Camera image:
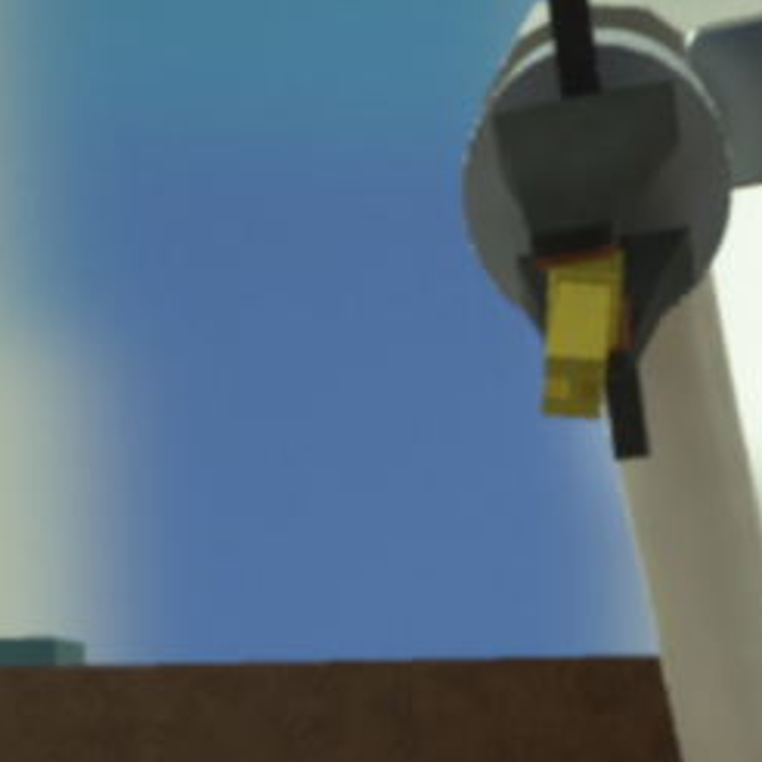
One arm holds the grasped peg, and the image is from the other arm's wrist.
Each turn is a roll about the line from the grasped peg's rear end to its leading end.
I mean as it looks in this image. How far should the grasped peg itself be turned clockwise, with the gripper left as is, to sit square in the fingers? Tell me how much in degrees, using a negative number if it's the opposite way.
-14
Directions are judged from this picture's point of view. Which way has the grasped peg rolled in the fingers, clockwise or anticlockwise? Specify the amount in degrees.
Clockwise, 14°
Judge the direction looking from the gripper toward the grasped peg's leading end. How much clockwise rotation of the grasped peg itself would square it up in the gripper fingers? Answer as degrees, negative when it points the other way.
14
